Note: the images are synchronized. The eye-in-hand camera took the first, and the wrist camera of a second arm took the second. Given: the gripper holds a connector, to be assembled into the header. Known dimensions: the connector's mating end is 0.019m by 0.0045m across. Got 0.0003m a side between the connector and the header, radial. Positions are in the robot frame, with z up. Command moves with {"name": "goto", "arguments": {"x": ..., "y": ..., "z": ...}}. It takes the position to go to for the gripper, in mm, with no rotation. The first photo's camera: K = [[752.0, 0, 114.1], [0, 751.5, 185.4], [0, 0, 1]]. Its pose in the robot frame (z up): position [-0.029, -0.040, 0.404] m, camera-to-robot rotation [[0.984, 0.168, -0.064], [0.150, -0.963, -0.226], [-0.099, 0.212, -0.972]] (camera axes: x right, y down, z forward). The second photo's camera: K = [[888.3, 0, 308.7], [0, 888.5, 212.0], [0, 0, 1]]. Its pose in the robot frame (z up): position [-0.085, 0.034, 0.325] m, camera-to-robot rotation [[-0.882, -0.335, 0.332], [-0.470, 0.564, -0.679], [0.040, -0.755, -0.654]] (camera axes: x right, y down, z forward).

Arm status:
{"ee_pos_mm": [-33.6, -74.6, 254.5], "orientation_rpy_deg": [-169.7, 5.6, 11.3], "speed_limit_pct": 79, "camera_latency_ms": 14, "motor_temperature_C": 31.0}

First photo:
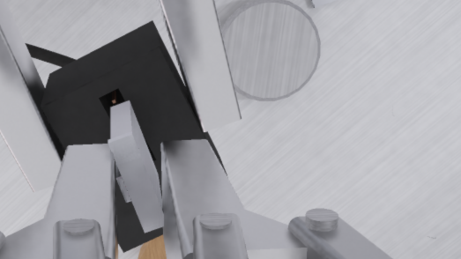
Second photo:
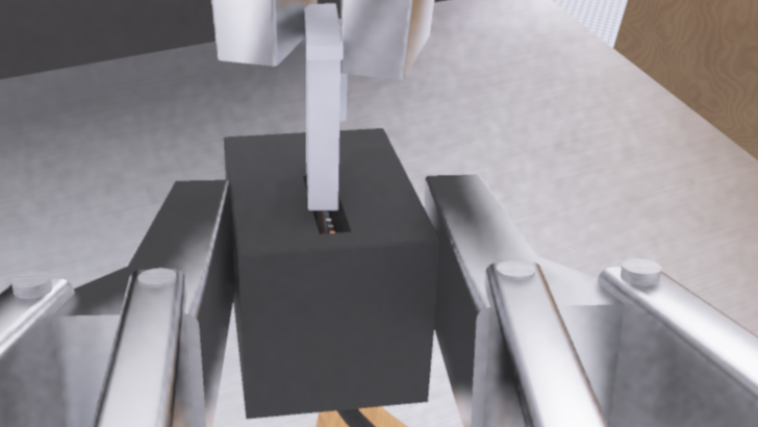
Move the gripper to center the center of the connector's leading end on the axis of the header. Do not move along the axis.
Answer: {"name": "goto", "arguments": {"x": -35.3, "y": -72.9, "z": 255.0}}

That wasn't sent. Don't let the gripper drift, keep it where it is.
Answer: {"name": "goto", "arguments": {"x": -33.6, "y": -74.6, "z": 254.5}}
